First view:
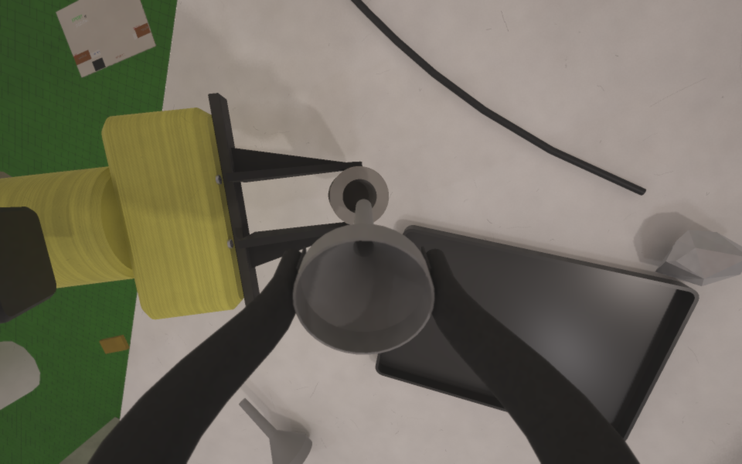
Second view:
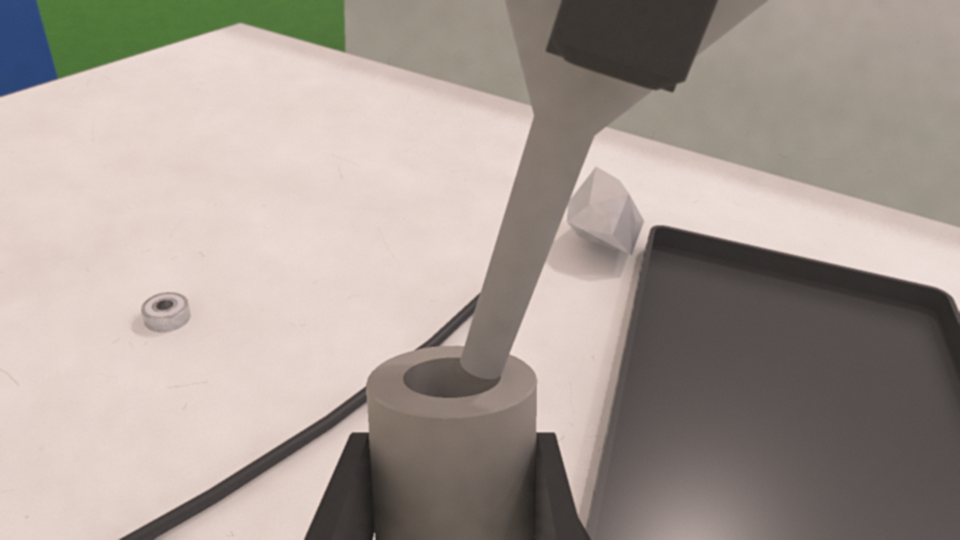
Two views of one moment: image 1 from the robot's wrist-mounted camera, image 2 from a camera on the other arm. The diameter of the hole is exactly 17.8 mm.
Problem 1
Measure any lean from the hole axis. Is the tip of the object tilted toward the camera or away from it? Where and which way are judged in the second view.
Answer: away
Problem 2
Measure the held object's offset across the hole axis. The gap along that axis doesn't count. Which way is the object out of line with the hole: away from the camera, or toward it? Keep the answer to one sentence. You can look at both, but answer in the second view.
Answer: It is out of line away from the camera.
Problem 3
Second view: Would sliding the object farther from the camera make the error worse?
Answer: Yes
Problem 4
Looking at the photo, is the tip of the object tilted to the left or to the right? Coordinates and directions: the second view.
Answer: To the left.
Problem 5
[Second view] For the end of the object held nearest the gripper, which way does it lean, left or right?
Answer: right
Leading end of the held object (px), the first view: x=363, y=206
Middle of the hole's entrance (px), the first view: x=359, y=196
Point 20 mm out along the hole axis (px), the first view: x=364, y=197
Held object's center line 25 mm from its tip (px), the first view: x=363, y=226
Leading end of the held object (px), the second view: x=481, y=365
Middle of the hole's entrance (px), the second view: x=452, y=376
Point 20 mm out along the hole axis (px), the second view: x=449, y=269
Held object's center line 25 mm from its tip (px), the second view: x=523, y=243
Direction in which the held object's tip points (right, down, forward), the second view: [-0.28, 0.87, 0.39]
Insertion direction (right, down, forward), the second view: [0.01, 0.96, 0.27]
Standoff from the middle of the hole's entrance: 1.5 mm
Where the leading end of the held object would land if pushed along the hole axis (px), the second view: x=481, y=373
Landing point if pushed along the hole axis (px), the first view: x=363, y=206
